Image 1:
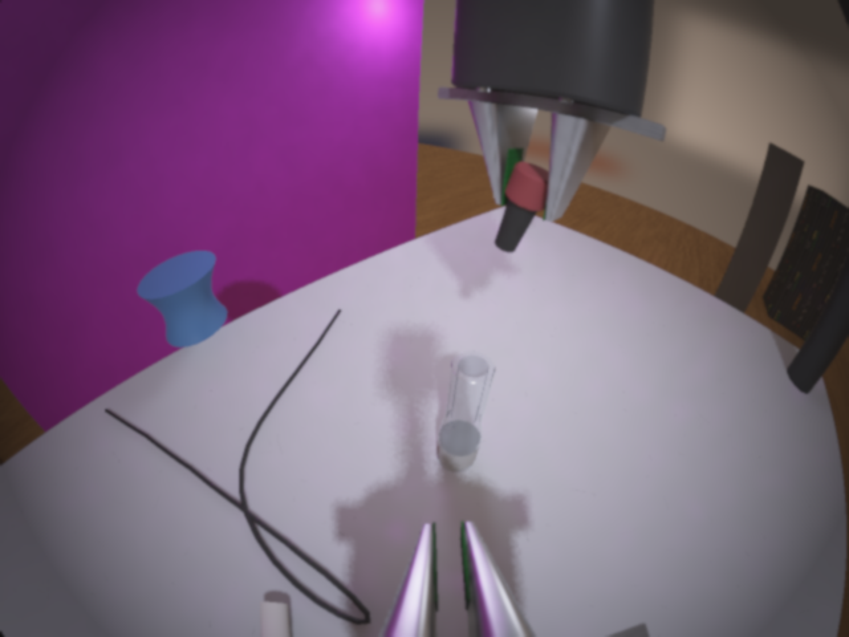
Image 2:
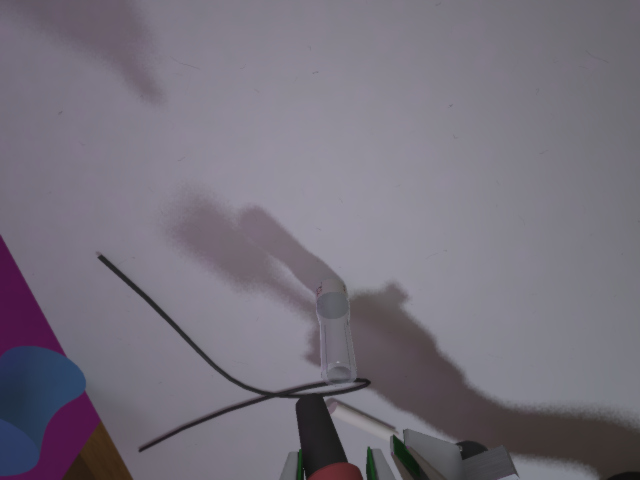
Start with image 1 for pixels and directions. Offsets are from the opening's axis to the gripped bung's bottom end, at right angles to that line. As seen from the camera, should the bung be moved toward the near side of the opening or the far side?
near
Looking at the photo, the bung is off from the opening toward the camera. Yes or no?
No
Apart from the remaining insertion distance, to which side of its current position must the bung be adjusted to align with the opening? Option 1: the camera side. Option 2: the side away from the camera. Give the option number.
1
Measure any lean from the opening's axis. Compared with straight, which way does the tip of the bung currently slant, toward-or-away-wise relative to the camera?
Away from the camera
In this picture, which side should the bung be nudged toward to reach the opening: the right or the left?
It should be nudged toward the left.
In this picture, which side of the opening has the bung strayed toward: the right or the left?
It has strayed toward the right.
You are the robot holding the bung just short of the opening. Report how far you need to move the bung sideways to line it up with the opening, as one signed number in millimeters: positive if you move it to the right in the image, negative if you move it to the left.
-5 mm
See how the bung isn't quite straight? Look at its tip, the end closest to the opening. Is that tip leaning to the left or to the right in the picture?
Left
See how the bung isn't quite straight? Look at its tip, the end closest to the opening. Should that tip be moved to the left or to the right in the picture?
Right
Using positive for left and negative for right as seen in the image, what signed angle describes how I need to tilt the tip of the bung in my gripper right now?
-12°
